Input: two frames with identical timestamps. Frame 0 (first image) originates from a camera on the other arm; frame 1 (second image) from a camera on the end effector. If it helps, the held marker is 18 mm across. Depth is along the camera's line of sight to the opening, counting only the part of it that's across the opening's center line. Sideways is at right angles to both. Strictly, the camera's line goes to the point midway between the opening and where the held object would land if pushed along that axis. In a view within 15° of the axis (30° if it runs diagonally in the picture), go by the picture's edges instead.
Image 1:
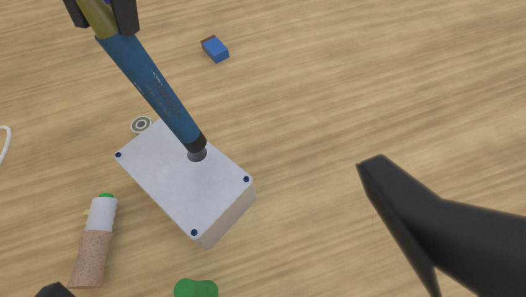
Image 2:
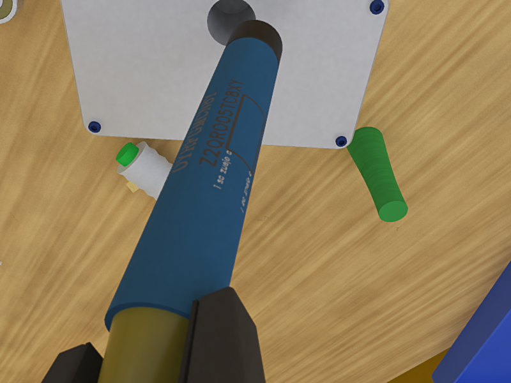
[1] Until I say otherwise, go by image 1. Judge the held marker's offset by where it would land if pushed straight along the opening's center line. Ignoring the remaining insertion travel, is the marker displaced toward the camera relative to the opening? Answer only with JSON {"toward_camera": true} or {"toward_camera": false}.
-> {"toward_camera": true}

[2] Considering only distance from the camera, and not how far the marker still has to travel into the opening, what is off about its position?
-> It is too close to the camera

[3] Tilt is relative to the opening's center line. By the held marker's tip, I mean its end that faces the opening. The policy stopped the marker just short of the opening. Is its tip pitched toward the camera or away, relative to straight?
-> Its tip is pitched toward the camera.

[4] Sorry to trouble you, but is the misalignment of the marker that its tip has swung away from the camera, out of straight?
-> No

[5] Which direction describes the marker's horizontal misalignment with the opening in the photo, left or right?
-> Right

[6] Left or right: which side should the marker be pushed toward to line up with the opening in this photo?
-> left

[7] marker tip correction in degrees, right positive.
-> -6
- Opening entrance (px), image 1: (197, 153)
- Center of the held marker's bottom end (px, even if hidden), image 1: (197, 144)
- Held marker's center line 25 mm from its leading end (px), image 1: (183, 126)
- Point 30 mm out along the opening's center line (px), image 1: (187, 135)
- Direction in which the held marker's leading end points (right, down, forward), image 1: [0.23, 0.56, 0.80]
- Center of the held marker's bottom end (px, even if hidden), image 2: (256, 45)
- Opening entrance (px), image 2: (231, 22)
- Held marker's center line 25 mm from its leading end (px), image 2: (243, 82)
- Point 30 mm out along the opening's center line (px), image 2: (231, 56)
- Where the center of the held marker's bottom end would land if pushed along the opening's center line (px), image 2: (253, 21)
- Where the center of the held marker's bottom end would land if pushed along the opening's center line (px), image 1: (203, 157)
